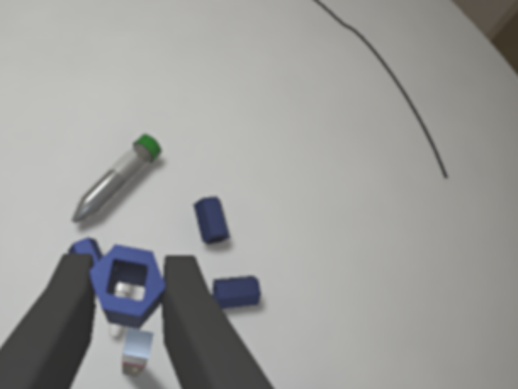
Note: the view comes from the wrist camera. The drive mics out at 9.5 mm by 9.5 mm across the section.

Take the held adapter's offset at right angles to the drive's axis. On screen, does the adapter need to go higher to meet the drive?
No
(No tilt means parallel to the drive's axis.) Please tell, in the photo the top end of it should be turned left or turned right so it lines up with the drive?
right
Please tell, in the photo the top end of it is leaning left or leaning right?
left
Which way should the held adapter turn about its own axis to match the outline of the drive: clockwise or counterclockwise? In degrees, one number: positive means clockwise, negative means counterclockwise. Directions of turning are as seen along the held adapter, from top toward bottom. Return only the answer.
-1
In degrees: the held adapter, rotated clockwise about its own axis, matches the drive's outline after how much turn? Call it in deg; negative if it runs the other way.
-1
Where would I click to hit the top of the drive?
[138, 343]
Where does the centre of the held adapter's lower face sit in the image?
[129, 299]
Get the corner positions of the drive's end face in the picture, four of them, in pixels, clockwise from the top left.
[127, 327], [153, 332], [149, 358], [122, 353]
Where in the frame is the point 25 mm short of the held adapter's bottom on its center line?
[127, 281]
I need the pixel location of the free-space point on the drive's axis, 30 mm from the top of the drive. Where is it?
[142, 330]
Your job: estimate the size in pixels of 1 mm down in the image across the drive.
2.8
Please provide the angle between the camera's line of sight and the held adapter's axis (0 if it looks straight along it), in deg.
11 deg
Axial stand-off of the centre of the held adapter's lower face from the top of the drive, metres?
Hard to tell from nearly end-on: roughly 0.0110 to 0.0280 m. A side view would settle it.
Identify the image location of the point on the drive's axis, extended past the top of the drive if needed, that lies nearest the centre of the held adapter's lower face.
[140, 337]
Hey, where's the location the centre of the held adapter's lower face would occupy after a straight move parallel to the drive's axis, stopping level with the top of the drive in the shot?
[128, 309]
